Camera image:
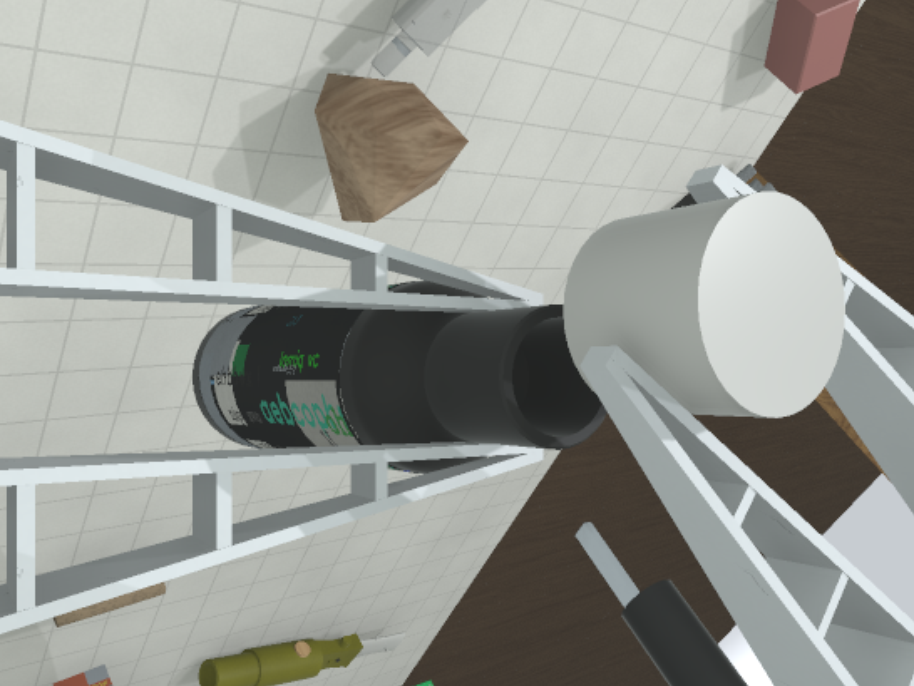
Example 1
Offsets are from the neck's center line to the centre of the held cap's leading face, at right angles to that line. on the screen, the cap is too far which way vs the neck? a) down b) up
b

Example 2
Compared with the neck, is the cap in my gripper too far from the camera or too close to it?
It's too far from the camera.

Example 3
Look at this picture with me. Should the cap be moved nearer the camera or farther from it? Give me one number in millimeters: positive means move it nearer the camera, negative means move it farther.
+7.0 mm

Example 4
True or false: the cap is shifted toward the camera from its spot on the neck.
False
